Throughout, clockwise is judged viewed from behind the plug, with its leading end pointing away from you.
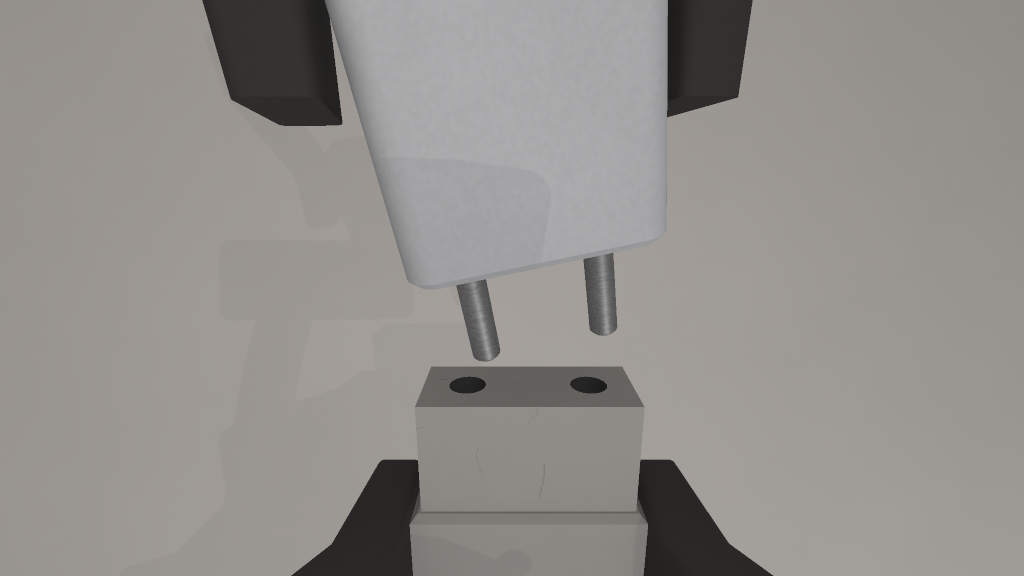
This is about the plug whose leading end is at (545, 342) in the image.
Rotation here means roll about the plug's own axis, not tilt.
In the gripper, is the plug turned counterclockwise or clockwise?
Clockwise
